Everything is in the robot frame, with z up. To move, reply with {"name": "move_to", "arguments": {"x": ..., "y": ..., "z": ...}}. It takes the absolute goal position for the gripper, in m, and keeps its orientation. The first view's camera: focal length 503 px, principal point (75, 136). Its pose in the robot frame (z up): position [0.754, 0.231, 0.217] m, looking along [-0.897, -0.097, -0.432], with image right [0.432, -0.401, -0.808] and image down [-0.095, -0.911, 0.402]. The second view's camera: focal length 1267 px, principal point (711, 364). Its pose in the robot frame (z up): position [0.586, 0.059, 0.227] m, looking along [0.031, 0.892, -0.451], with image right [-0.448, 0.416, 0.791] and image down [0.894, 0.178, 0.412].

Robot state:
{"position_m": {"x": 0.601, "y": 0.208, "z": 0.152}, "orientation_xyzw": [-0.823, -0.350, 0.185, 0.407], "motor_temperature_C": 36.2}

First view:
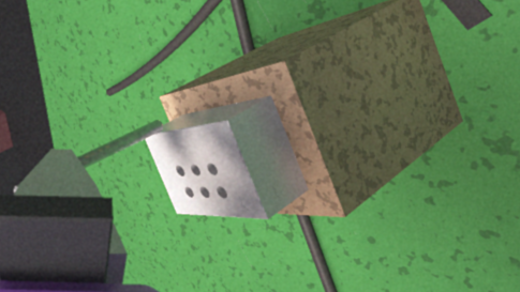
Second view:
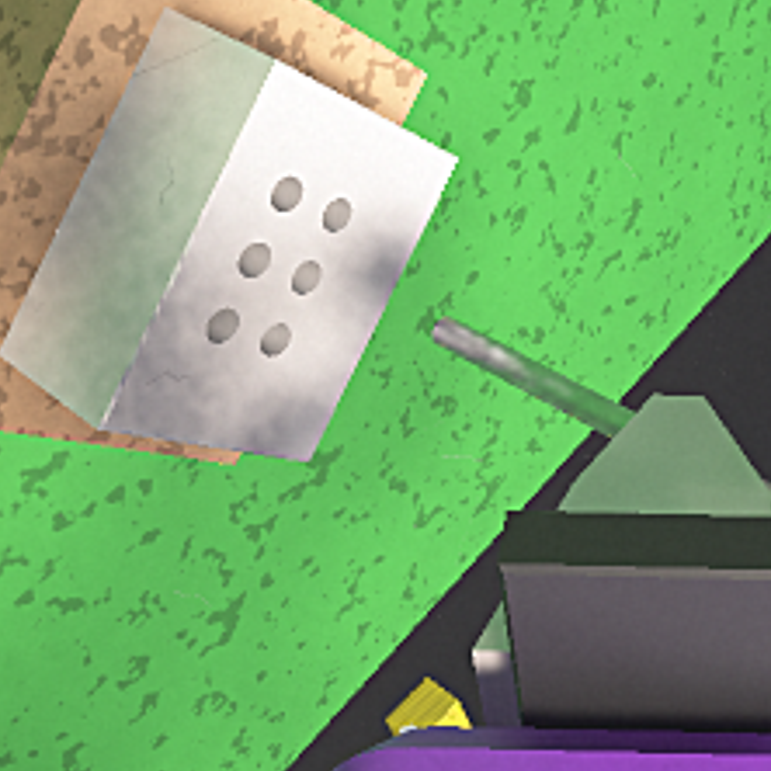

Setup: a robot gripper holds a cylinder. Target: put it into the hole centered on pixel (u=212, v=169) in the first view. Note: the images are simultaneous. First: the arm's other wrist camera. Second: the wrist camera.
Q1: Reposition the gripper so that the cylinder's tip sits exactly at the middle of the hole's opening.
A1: {"name": "move_to", "arguments": {"x": 0.610, "y": 0.187, "z": 0.146}}
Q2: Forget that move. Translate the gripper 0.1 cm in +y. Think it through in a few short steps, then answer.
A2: Now at {"x": 0.601, "y": 0.208, "z": 0.152}
Move by {"x": 0.000, "y": 0.001, "z": 0.000}
x: 0.601 + 0.000 = 0.601
y: 0.208 + 0.001 = 0.209
z: 0.152 + 0.000 = 0.152
Final answer: {"name": "move_to", "arguments": {"x": 0.601, "y": 0.209, "z": 0.152}}
